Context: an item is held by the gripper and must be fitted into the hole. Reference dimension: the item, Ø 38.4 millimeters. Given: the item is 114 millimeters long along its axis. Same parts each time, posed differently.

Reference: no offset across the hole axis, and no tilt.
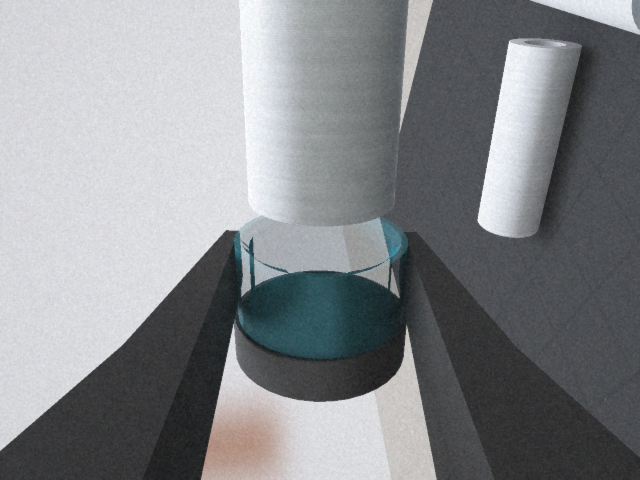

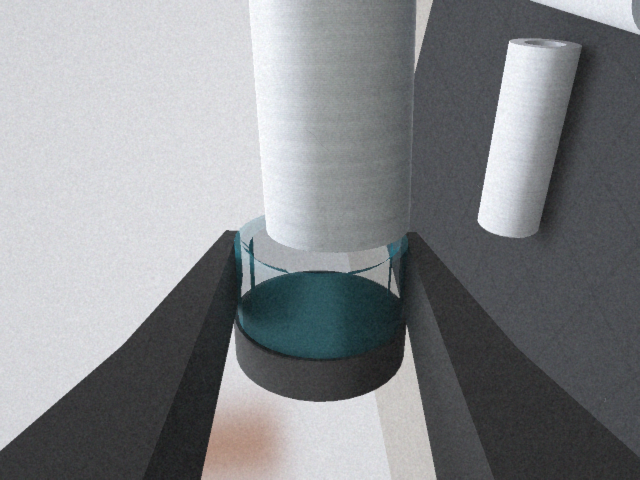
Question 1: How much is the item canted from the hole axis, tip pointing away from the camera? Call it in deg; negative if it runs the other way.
-2
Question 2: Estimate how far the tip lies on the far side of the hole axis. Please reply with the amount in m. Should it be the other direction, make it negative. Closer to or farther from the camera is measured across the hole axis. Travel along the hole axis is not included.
-0.0003
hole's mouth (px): [321, 236]
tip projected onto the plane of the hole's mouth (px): [337, 237]

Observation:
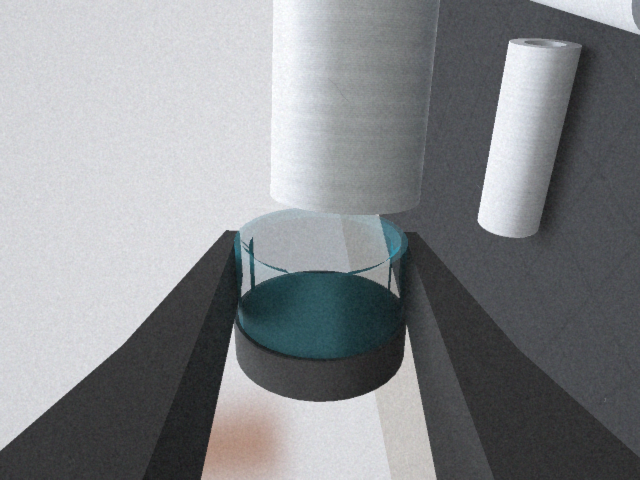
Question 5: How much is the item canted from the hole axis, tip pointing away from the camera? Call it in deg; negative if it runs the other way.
-6
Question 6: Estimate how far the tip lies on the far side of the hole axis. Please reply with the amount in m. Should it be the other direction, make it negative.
-0.0024
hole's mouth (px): [321, 236]
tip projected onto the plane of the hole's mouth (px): [343, 240]
